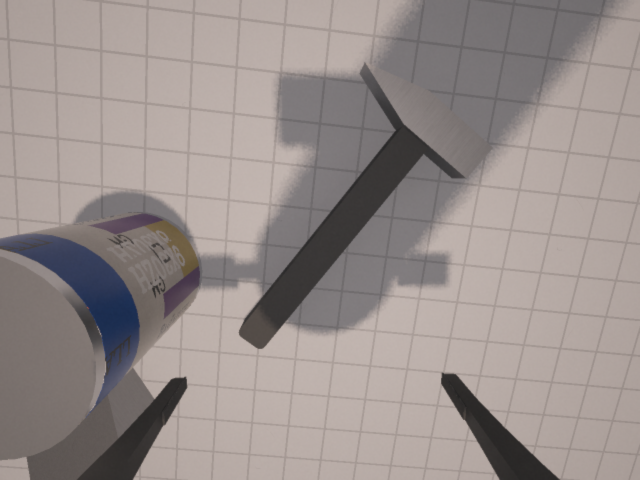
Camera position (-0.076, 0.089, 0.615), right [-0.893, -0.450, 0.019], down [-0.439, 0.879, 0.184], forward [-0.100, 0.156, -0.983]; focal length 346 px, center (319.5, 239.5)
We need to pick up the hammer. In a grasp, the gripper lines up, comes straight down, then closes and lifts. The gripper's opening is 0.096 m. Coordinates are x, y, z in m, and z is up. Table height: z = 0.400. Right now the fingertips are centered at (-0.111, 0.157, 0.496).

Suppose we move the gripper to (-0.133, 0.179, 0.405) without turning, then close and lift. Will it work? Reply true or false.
false
